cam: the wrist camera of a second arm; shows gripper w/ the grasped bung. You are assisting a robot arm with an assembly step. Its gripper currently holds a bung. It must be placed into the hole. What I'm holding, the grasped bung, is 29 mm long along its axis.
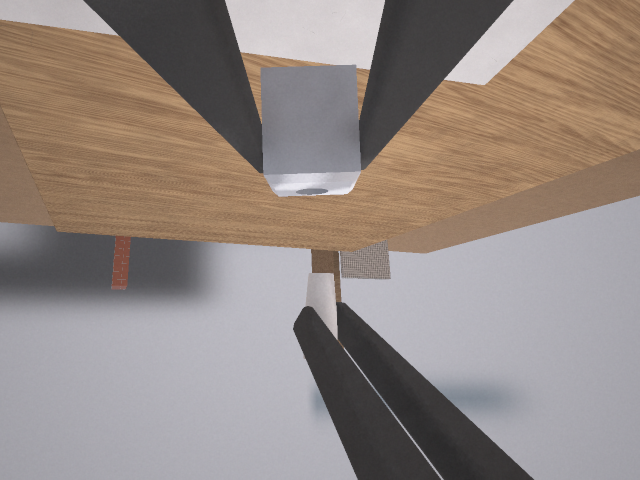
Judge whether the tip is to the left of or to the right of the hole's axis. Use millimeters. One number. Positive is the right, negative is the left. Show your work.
Tip at (321, 273), hole at (312, 191)
Gap along the axis ≈ 29.3 mm
Pushed straight in, it lands at (317, 190)
Its miss has a component of 5.8 px to the right
Scale that way ≈ 2.81 px/mm
Offset = 5.8 / 2.81 = 2.1 mm
Final answer: 2.1
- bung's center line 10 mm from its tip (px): (320, 302)
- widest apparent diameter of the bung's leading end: 25 px
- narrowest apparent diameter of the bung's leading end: 1 px
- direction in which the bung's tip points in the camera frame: [0.01, -0.99, 0.12]
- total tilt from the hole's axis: 4°
